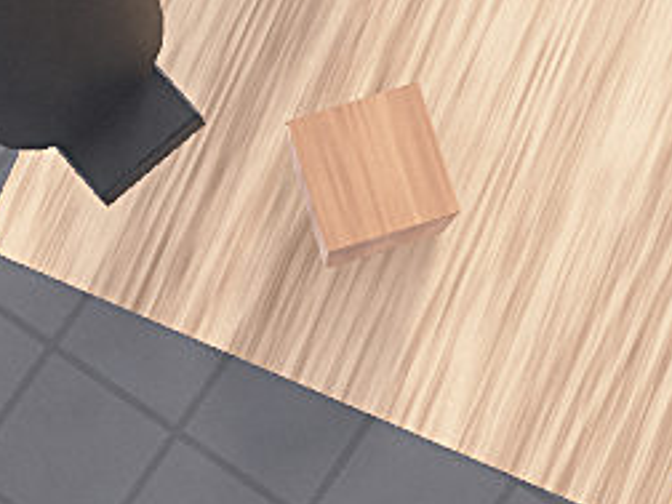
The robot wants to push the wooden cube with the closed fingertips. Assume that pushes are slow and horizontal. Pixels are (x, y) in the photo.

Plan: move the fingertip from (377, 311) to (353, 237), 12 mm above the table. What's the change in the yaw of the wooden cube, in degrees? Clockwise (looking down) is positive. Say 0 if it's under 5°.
22
